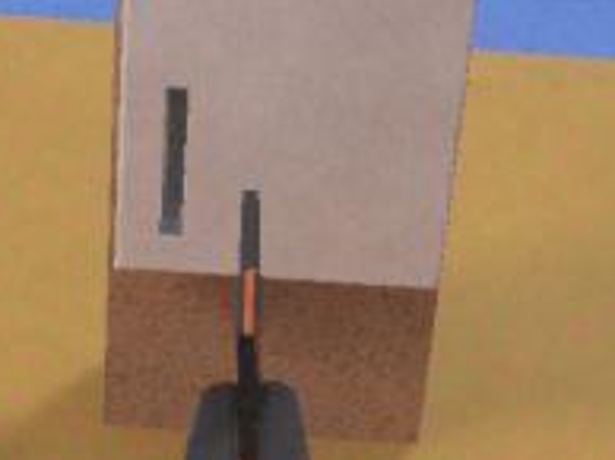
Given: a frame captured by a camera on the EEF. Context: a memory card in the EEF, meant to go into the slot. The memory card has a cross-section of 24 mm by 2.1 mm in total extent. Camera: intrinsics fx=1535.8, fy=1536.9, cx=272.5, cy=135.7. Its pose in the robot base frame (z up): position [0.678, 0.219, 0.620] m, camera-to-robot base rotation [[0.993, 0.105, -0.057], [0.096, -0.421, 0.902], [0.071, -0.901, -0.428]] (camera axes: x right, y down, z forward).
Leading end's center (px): (252, 270)
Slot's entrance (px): (174, 164)
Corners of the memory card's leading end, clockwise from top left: (242, 189), (258, 189), (262, 347), (246, 347)
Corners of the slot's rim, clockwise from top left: (166, 87), (189, 89), (181, 238), (159, 236)
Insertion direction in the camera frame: [0.01, -0.43, 0.90]
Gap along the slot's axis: 35.6 mm
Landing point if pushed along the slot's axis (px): (257, 150)
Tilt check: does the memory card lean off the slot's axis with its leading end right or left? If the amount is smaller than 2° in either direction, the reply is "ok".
ok
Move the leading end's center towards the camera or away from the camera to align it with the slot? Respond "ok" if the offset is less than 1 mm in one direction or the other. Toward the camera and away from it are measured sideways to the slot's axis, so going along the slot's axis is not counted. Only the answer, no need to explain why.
Away
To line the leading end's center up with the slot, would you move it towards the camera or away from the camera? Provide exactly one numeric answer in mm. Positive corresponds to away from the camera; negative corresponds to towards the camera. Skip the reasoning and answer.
3.7
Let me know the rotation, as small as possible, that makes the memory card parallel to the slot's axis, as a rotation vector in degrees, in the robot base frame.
[-1, 0, 0]
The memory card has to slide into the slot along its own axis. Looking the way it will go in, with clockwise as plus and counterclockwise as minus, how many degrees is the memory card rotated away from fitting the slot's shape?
-4.9°
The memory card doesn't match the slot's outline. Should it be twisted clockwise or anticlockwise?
clockwise
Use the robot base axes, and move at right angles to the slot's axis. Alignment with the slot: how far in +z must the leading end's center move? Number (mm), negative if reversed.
-3.3
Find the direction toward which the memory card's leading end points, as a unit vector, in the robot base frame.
[-0.09, 1.00, 0.02]
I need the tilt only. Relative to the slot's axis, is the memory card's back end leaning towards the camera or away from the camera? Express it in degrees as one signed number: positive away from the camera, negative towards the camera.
1.4
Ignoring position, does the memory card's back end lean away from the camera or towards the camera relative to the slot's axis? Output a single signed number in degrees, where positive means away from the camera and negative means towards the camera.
1.4
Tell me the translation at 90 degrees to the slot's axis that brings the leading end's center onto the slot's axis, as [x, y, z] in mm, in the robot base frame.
[-12.3, -1.1, -3.3]
